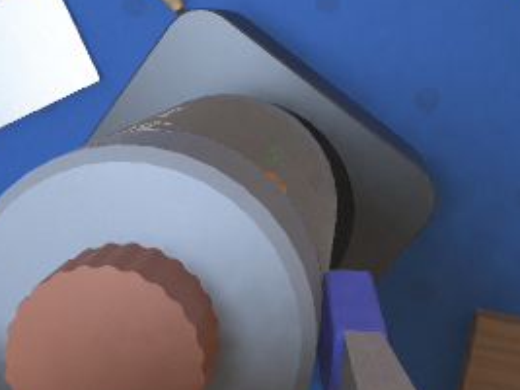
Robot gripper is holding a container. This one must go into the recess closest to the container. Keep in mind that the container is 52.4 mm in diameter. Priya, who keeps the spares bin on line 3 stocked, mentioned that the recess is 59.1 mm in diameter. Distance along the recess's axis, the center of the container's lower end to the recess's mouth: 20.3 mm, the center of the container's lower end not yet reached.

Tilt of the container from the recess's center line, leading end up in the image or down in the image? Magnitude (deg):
0°
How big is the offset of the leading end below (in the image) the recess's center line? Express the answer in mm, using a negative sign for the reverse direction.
-6.4
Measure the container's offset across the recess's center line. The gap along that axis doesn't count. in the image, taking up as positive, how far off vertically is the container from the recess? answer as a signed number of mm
+6.4 mm
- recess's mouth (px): (242, 210)
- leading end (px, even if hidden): (228, 201)
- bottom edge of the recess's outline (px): (242, 316)
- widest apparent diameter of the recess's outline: 221 px
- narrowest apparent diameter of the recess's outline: 214 px
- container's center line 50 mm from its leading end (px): (189, 252)
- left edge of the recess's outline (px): (134, 207)
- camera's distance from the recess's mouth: 23.9 cm
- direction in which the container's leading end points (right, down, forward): [0.14, -0.17, 0.98]
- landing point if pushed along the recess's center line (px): (240, 186)
